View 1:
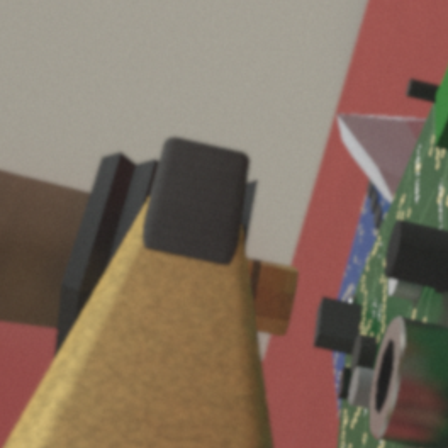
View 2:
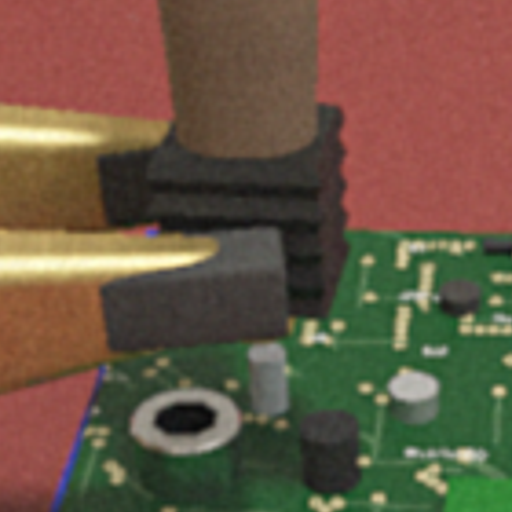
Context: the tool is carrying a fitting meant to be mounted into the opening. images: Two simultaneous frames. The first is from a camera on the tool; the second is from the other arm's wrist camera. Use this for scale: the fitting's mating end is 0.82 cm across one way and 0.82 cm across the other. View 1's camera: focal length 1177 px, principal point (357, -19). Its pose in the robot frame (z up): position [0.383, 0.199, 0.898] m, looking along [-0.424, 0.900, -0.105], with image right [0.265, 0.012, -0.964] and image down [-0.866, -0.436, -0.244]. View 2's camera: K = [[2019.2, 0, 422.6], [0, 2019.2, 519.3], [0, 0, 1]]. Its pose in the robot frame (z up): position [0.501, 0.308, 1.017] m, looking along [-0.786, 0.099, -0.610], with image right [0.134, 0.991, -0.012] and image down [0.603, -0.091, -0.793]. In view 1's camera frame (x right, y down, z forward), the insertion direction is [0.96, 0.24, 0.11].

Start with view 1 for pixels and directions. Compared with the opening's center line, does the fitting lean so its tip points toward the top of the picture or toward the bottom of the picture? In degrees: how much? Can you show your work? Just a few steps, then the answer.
Tip at (291, 301)
30 mm back along its center line: (55, 256)
If it were straight, that would be at (56, 249)
The difference has a component of 6.4 px toward the bottom of the picture
At about 8.37 px/mm, that's 6.4 / 8.37 = 0.8 mm
Its rear end leans asin(0.8 / 30) = 2° that way, so its tip points toward the top of the picture
Answer: up, 2 degrees
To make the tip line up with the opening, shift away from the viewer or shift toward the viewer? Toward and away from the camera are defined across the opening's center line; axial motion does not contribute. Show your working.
View 1: tip at (291, 301), opening at (384, 375)
View 2: tip at (260, 329), opening at (185, 418)
Let g be the gap along the axis, d the offset away from view 1's camera, and s the offset downward in view 1
s ≈ -6.2 mm
In view 1 it looks 13.3 mm out along the axis: 0.98 g + 0.2 d = 13.3
In view 2 it looks 10.6 mm across the axis (right is positive): 0.75 d - 0.66 s = 10.6
Solving: g = 11.8 mm, d = 8.7 mm
Answer: toward
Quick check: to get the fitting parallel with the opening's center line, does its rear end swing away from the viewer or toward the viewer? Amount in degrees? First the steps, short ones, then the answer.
If it were straight, the fitting would be seen about 84° from end-on
It's seen about 85° from end-on
Its rear end leans 85 - 84 = 1° away from the viewer, so its tip points toward the viewer
Answer: toward, 1 degree
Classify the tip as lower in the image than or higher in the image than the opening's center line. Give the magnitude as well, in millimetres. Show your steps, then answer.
Tip at (291, 301), opening at (384, 375)
Gap along the axis ≈ 11.9 mm
Pushed straight in, it lands at (381, 321)
Its miss has a component of 52.2 px toward the top of the picture
Scale that way ≈ 8.46 px/mm
Offset = 52.2 / 8.46 = 6.2 mm
Answer: higher, 6.2 mm
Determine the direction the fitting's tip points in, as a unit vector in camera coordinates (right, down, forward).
[0.97, 0.21, 0.08]
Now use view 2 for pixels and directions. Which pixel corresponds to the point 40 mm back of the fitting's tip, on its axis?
(240, 28)
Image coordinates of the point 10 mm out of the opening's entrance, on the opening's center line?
(179, 353)
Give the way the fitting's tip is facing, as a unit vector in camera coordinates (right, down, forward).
[0.01, 0.82, 0.58]
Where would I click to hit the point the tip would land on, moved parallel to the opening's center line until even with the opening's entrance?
(266, 406)
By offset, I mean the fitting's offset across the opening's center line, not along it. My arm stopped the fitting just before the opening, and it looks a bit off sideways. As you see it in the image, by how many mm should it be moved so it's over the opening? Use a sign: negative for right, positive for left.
+10.5 mm
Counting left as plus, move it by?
10.5 mm
